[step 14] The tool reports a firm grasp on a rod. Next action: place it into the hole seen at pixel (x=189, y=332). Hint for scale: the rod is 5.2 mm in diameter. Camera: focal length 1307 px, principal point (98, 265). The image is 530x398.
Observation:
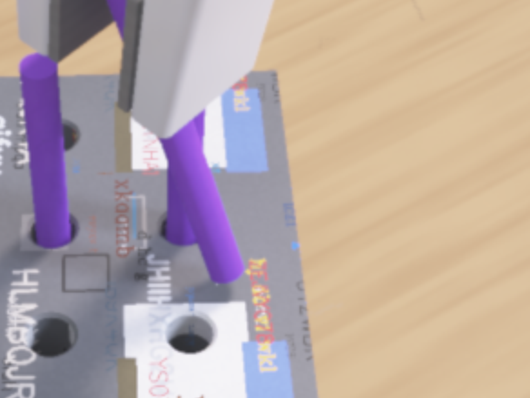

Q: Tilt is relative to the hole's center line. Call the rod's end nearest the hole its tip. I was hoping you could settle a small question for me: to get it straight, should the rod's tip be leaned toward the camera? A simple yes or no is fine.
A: No

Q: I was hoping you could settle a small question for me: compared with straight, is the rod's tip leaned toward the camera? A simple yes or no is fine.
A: Yes

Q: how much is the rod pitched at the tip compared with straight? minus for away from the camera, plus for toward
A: +9°

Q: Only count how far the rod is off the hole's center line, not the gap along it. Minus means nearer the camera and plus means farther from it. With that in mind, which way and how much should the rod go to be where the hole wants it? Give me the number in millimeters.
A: -9.3 mm

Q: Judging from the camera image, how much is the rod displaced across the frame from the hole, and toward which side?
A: 4.9 mm toward the right

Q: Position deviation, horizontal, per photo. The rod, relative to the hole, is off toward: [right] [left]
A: Right

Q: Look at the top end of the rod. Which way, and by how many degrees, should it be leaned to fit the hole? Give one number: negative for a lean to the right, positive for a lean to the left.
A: -18°

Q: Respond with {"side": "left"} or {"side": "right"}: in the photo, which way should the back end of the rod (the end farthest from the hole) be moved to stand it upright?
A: {"side": "right"}
